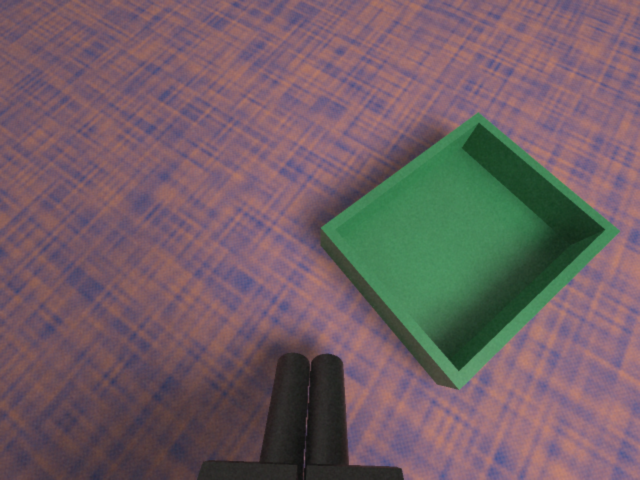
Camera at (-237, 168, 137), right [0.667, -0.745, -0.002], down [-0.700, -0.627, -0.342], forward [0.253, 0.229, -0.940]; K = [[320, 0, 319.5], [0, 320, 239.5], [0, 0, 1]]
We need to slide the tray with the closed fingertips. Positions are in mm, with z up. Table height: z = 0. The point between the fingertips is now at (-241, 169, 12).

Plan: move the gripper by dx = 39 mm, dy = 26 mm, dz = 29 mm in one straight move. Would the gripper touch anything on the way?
No

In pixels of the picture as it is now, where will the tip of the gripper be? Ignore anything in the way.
(331, 212)

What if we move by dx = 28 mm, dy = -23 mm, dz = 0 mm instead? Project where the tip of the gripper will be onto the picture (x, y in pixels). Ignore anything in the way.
(407, 345)

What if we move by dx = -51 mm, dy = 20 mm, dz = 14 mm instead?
(142, 452)

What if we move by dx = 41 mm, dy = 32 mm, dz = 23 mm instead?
(320, 205)

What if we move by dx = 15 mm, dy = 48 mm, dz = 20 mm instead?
(238, 233)

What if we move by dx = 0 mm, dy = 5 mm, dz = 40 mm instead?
(292, 352)
